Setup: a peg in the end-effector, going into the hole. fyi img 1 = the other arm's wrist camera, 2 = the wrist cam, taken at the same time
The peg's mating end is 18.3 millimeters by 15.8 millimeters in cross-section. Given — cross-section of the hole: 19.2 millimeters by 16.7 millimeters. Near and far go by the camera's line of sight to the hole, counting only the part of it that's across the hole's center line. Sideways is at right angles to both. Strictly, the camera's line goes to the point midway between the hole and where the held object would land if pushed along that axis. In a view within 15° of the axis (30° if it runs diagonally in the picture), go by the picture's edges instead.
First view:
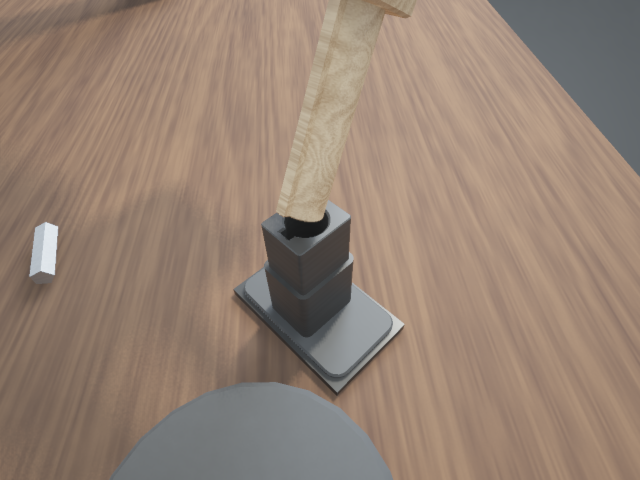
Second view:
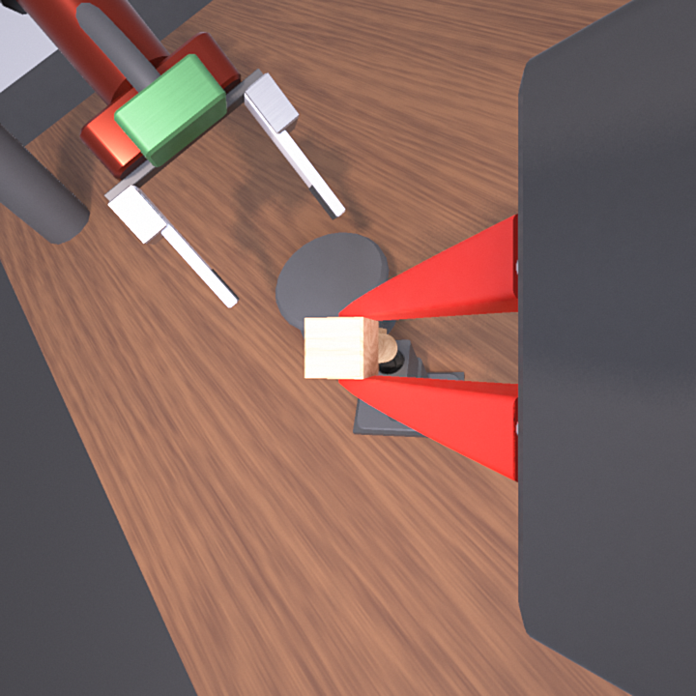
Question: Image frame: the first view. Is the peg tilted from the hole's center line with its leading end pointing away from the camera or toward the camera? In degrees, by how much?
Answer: Toward, 23 degrees

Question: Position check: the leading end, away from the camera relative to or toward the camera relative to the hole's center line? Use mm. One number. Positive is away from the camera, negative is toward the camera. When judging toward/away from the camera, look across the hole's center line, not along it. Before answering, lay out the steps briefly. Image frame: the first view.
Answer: The first view: leading end at [301, 212], hole at [306, 219]
The second view: leading end at [383, 347], hole at [389, 360]
Let g be the gap along the axis, d the offset away from the first view's camera, and s the offset to the right in the first view
s ≈ -1.7 mm
In the first view it looks 2.7 mm out along the axis: 0.69 g + 0.73 d + 0.01 s = 2.7
In the second view it looks 7.7 mm out along the axis: 0.52 g - 0.81 d - 0.29 s = 7.7
Solving: g = 8.0 mm, d = -3.8 mm
Answer: -3.8

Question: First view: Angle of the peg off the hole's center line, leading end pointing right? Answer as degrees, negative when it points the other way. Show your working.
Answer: Leading end at [301, 212]
50 mm back along its center line: [342, 62]
If it were straight, that would be at [290, 77]
The difference has a component of 56.4 px right
At about 3.58 px/mm, that's 56.4 / 3.58 = 15.8 mm
Its rear end leans asin(15.8 / 50) = 18° that way, so its leading end points left
Answer: -18
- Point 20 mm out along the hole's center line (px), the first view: [303, 178]
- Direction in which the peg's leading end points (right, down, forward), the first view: [-0.27, 0.87, 0.41]
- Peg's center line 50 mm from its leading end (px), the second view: [362, 347]
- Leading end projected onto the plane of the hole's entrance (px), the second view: [386, 354]
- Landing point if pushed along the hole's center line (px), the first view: [302, 227]

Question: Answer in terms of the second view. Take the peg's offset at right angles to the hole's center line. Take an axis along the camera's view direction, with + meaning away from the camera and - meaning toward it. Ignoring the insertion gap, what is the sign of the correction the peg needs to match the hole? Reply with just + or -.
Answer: -

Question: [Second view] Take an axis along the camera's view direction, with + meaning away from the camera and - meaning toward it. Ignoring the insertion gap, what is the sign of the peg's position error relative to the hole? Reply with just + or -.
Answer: +
